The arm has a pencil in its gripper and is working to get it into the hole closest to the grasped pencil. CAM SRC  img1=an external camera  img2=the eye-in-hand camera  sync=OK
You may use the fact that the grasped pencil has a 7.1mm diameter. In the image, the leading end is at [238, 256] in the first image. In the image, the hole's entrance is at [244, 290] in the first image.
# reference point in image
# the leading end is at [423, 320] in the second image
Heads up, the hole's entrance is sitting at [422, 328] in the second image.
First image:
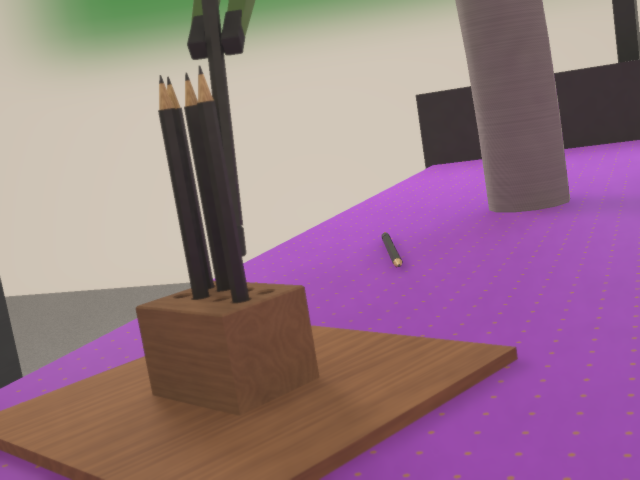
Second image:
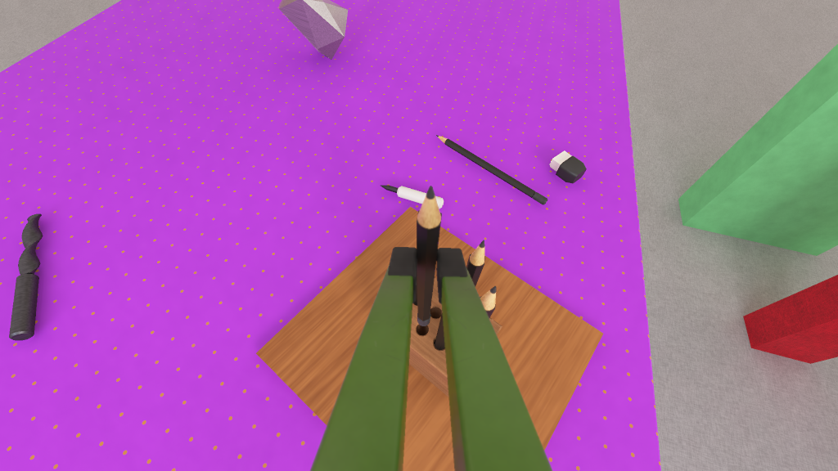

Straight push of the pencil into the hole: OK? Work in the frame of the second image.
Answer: Not yet. Swing the pencil's tail end 7.4° away from the camera, pivoting on its leading end. Then slide it straight in.
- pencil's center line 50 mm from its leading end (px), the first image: [225, 139]
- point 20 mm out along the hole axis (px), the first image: [236, 244]
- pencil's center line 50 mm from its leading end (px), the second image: [425, 294]
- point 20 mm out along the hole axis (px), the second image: [424, 316]
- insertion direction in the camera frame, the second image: [-0.04, 0.55, 0.83]
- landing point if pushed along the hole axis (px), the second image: [422, 328]
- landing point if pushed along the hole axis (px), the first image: [244, 290]
